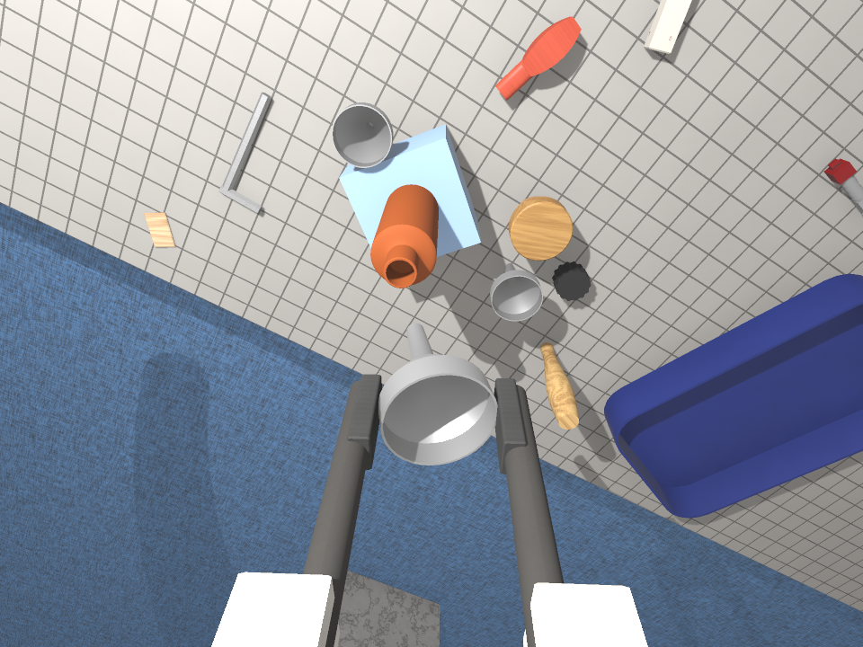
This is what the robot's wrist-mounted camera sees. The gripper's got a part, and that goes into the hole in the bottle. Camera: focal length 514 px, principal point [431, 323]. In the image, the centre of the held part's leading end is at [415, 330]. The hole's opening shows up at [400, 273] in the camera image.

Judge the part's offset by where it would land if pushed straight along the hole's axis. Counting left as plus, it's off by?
-10.9 mm

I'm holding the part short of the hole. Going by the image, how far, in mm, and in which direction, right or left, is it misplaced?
10.9 mm, right

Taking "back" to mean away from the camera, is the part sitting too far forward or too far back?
too far forward

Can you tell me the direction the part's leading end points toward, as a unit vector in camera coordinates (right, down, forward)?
[-0.17, -0.50, 0.85]

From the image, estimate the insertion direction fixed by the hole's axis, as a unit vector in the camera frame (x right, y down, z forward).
[0.03, -0.51, 0.86]

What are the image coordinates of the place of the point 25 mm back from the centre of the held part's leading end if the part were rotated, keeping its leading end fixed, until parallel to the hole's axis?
[411, 364]

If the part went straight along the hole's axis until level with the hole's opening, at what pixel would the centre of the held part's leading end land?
[421, 268]

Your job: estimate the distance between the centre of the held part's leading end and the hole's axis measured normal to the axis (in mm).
12.0
